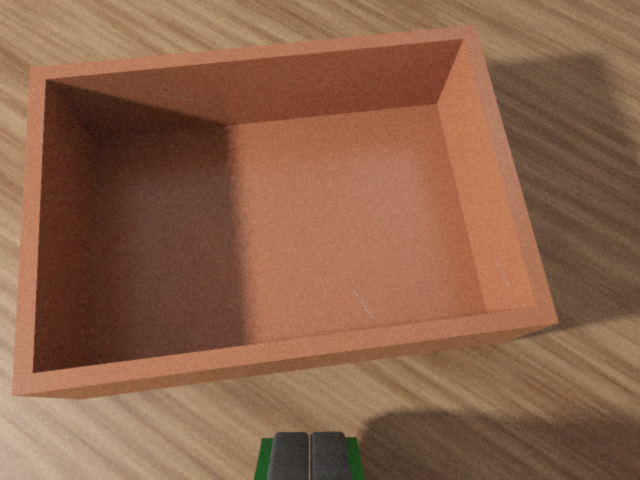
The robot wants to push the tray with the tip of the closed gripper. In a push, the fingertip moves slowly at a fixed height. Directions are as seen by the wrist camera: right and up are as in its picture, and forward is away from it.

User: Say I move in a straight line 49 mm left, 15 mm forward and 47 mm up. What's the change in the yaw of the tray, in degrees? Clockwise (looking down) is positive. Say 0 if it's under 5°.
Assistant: 32

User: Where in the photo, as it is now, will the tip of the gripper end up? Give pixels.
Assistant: (120, 273)
